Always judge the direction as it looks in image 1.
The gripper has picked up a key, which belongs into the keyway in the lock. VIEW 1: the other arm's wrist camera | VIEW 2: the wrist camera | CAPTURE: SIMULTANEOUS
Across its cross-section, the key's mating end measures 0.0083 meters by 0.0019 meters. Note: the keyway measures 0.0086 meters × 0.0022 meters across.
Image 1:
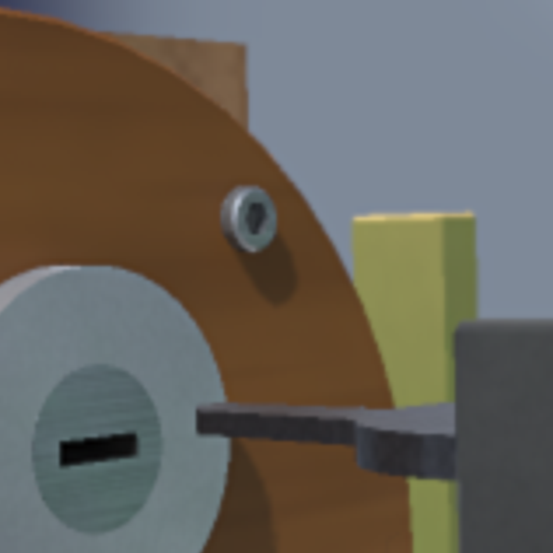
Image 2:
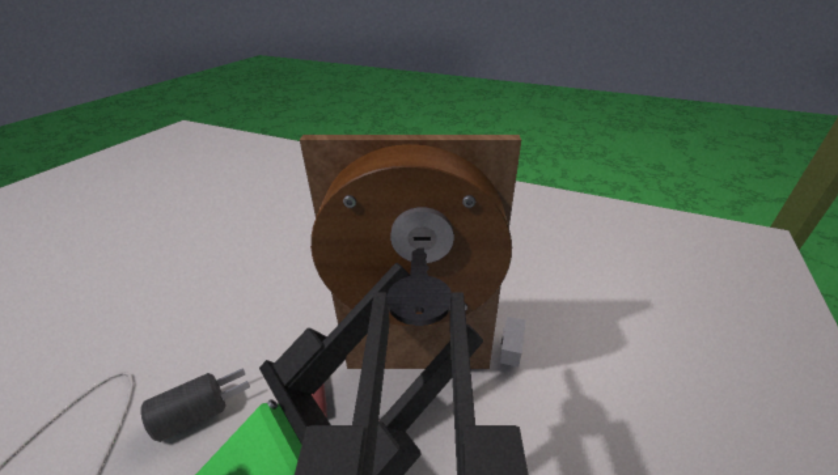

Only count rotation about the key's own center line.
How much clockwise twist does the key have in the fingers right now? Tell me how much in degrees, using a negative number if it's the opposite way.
0
